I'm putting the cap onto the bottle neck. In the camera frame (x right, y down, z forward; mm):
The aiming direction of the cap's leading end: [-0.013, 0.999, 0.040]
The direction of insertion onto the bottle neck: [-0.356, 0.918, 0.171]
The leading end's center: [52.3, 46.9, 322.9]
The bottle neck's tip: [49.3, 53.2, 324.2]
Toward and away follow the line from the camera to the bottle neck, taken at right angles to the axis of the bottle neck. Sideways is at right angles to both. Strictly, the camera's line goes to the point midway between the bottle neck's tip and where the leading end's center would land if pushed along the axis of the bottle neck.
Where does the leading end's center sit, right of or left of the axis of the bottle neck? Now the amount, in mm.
right, 0.5 mm
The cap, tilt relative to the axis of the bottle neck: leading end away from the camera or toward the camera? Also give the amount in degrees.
toward, 3°
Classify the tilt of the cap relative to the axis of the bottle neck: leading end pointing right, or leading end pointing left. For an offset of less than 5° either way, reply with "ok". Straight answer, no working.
right
